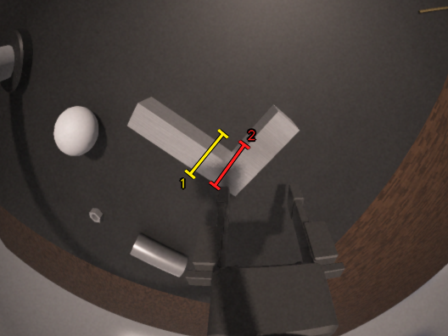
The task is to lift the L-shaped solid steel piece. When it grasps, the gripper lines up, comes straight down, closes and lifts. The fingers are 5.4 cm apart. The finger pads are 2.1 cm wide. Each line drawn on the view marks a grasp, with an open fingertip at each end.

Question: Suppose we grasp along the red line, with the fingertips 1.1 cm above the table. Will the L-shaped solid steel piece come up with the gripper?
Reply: No.
